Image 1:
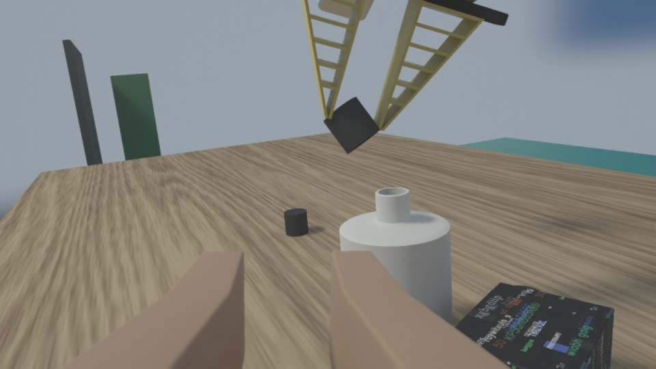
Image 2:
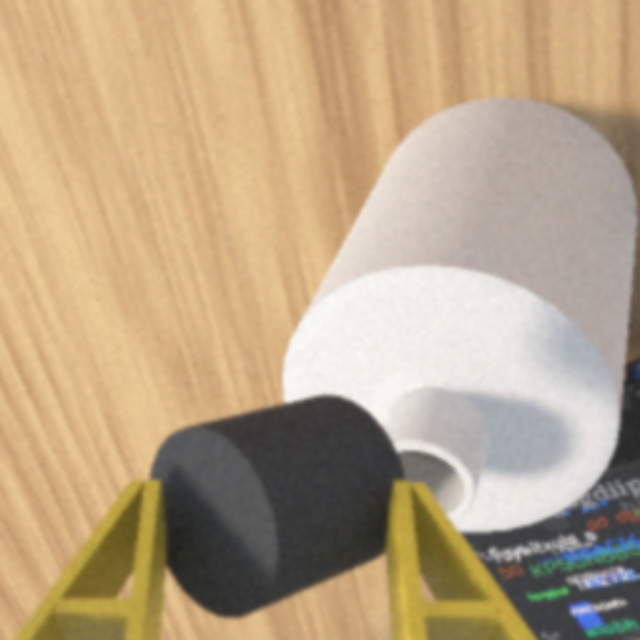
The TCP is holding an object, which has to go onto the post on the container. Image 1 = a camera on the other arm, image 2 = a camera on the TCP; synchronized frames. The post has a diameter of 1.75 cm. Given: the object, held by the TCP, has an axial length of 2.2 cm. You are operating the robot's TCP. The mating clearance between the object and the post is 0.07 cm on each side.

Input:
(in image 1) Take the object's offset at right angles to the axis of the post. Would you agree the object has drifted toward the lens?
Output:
No
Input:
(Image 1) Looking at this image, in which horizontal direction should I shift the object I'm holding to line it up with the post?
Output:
To the right.
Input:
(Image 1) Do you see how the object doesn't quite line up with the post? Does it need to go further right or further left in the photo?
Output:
It needs to go further right.
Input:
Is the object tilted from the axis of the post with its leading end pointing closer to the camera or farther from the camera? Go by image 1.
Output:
Closer
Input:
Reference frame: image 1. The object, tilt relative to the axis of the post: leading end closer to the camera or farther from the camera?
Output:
Closer
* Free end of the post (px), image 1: (392, 191)
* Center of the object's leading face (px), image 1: (364, 142)
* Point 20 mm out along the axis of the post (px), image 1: (390, 152)
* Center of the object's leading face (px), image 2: (339, 479)
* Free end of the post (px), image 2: (419, 484)
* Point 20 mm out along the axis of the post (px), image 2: (390, 579)
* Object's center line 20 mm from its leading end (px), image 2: (219, 519)
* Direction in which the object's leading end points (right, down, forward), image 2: [0.72, -0.17, 0.67]
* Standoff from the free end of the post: 23.6 mm
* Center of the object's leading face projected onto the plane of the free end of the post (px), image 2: (382, 370)
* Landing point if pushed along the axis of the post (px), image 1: (366, 184)
